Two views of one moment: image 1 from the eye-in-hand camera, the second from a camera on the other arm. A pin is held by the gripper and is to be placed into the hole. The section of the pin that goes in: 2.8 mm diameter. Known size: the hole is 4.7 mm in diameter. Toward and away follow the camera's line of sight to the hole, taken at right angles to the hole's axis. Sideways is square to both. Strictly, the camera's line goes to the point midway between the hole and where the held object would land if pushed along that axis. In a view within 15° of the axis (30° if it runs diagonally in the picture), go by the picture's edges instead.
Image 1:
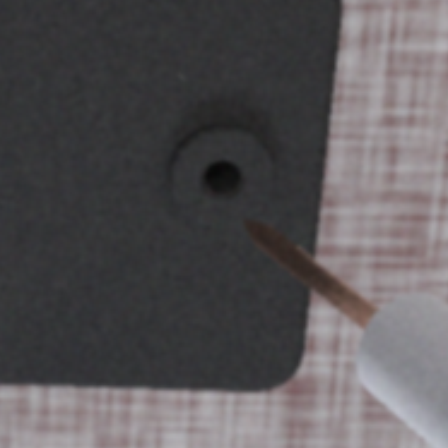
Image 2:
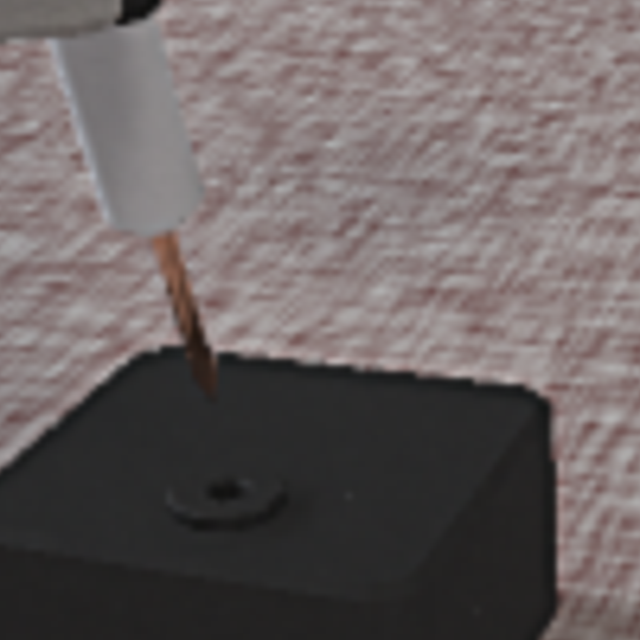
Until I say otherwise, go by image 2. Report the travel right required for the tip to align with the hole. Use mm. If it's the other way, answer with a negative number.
0.5

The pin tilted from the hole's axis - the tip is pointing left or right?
Right

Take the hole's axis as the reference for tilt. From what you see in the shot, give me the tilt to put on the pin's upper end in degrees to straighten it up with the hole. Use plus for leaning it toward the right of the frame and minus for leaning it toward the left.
8°

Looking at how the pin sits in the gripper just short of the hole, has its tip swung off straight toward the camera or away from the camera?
Its tip has swung 18° away from the camera.

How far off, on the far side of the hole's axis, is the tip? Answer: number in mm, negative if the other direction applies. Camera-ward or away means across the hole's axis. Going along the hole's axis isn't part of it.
-0.2
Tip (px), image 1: (243, 220)
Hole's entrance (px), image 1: (223, 178)
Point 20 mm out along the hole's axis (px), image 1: (256, 250)
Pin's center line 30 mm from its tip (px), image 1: (410, 349)
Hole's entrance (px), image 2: (226, 489)
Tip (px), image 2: (213, 400)
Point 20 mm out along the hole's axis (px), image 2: (210, 330)
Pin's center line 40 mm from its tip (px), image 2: (128, 119)
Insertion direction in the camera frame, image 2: [0.06, 0.92, 0.39]
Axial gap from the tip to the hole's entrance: 11.4 mm
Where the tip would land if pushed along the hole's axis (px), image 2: (222, 490)
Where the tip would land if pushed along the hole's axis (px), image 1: (225, 181)
